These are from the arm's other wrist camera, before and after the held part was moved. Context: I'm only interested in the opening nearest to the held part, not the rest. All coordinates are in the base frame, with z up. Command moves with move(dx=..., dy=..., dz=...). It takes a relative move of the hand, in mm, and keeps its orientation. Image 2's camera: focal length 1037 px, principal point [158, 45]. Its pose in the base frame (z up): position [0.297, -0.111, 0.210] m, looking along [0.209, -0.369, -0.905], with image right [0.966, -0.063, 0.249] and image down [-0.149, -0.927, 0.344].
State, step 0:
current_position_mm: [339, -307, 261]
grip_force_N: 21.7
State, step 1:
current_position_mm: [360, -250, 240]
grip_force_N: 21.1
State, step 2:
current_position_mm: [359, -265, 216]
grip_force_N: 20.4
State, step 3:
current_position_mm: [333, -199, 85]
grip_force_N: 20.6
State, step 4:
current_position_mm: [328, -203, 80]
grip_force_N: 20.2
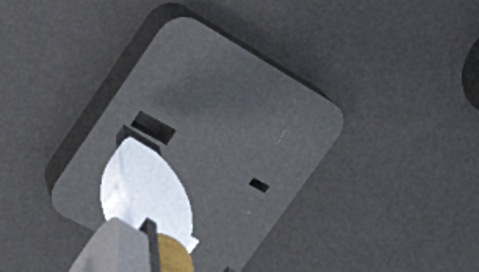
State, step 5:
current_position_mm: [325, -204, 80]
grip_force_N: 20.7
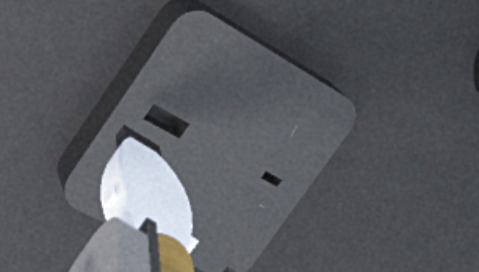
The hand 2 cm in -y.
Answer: move(dx=0, dy=-20, dz=0)

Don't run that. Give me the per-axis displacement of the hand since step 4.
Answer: [-3, -1, 0]
